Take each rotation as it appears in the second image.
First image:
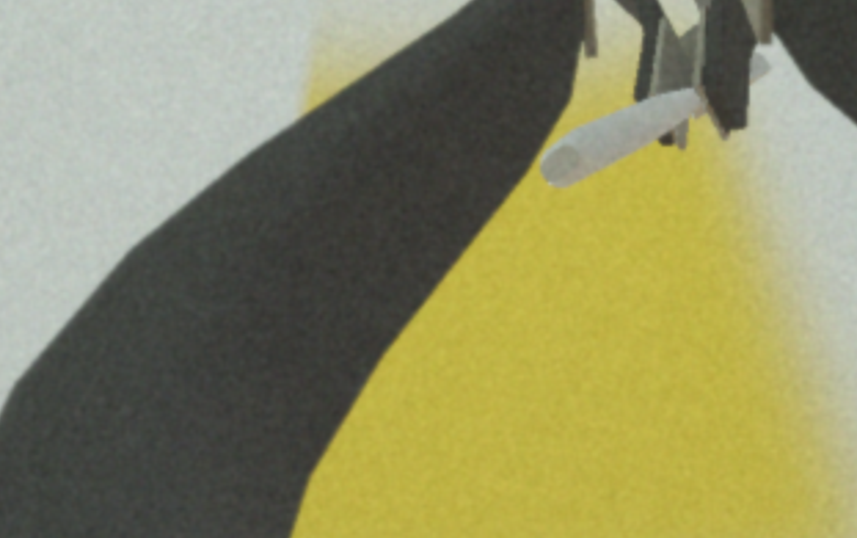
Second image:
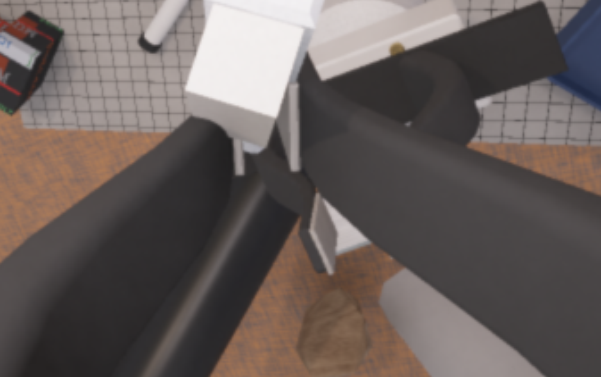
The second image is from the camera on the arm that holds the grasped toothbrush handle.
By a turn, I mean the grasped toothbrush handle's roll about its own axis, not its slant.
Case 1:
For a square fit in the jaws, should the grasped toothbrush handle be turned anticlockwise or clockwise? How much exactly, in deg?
22° anticlockwise
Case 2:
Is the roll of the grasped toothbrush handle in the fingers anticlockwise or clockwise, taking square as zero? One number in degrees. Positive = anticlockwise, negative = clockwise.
-22
